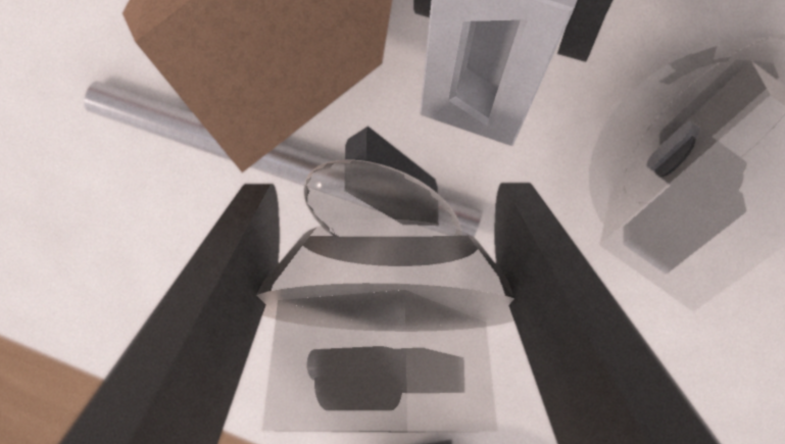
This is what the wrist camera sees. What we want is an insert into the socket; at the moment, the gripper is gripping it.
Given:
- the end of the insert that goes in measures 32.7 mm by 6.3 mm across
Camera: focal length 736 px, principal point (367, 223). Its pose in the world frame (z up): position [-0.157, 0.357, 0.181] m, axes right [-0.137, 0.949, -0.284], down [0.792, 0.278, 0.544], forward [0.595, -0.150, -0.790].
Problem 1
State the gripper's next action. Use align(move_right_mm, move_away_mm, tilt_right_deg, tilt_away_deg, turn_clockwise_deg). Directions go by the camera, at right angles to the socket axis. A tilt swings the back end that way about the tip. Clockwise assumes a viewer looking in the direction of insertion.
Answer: align(9.3, -25.0, -21, 2, 25)
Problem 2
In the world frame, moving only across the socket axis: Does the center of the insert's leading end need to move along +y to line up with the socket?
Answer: yes
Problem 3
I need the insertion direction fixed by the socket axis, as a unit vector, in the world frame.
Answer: [-0.61, 0.05, -0.79]
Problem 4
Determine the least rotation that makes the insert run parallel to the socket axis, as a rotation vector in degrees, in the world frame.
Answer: [16, -1, -13]
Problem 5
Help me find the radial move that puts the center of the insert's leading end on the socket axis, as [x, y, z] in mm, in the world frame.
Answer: [-18.1, 12.7, 15.0]
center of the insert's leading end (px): (390, 157)
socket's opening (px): (480, 73)
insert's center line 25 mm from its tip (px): (391, 285)
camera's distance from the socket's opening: 12.3 cm
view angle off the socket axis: 62°
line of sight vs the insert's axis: 69°
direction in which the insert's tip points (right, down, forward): [0.01, -0.96, 0.27]
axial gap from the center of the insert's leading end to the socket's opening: 9.9 mm
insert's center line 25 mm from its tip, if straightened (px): (342, 277)
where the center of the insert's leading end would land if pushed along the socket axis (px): (408, 112)
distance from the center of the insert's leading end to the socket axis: 26.7 mm
